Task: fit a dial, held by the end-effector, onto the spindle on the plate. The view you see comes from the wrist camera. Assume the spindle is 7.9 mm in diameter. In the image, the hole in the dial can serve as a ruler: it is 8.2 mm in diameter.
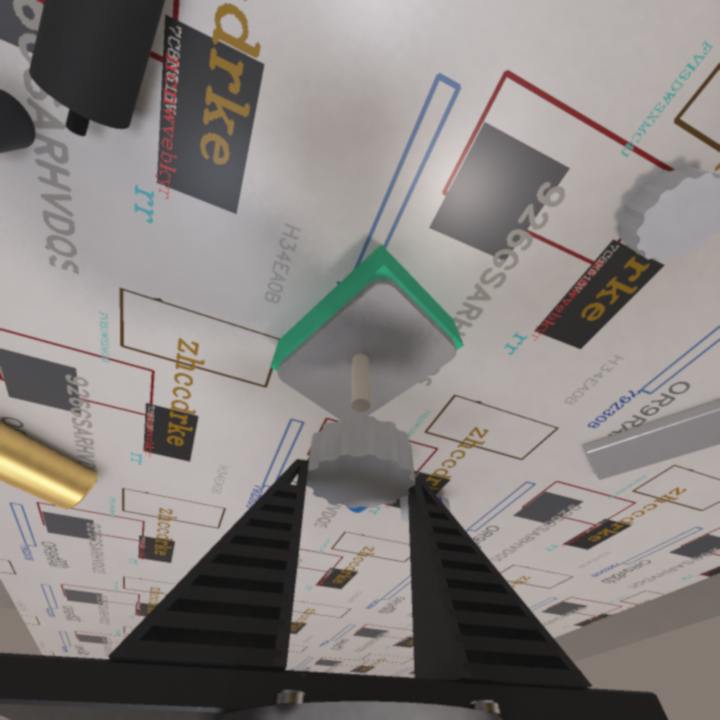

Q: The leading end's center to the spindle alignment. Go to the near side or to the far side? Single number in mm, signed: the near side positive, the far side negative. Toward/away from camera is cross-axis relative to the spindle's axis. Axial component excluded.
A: -4.4
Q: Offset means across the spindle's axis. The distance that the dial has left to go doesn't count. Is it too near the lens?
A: Yes
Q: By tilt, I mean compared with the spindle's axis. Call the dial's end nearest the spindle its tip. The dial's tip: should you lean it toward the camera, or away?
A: away
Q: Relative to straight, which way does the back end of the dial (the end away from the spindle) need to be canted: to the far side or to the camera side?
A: Camera side
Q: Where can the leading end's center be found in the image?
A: (360, 446)
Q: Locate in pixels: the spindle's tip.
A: (360, 405)
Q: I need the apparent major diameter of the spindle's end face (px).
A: 19
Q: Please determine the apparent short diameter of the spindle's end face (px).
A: 13
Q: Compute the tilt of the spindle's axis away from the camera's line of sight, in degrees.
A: 46
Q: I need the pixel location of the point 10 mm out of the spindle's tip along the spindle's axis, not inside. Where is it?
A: (360, 424)
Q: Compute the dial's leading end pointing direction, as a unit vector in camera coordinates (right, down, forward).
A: [0.02, -0.68, 0.73]
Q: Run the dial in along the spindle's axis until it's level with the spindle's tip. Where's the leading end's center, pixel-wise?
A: (360, 397)
